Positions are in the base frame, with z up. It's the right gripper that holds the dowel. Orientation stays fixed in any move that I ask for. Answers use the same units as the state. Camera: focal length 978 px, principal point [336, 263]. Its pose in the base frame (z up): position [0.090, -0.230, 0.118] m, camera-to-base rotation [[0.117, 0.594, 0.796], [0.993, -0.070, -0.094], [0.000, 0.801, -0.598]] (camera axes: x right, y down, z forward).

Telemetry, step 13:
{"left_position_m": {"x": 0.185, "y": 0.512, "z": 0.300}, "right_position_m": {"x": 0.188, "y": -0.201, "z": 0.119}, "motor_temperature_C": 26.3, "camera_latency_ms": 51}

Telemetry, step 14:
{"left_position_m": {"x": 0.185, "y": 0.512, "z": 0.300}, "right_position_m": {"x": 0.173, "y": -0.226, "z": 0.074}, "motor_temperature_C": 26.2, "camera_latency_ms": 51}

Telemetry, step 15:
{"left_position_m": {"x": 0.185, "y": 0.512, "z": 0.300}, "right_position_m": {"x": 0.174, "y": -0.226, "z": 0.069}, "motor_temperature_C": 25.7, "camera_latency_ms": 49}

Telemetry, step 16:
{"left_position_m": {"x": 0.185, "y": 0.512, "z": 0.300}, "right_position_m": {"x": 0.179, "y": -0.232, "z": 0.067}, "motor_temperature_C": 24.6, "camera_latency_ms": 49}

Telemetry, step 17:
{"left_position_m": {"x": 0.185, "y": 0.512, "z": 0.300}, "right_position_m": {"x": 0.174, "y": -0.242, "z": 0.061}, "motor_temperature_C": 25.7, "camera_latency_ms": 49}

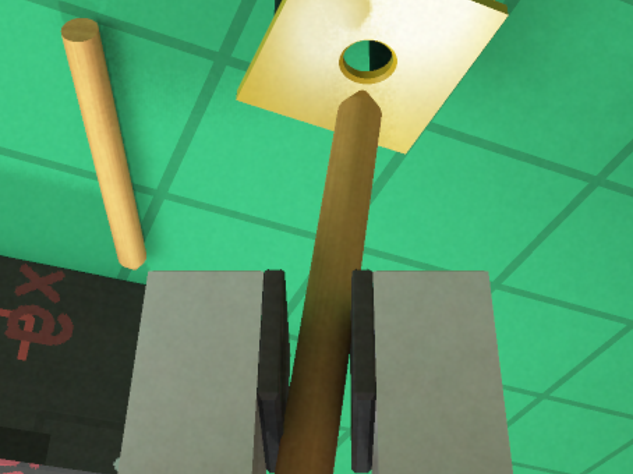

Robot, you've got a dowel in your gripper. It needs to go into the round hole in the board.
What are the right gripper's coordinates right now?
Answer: {"x": 0.174, "y": -0.242, "z": 0.061}

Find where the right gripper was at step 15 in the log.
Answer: {"x": 0.174, "y": -0.226, "z": 0.069}

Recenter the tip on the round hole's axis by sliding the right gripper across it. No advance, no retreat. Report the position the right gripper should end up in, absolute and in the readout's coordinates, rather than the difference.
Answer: {"x": 0.175, "y": -0.241, "z": 0.061}

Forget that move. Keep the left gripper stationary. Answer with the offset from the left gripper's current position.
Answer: {"x": 0.000, "y": 0.000, "z": 0.000}
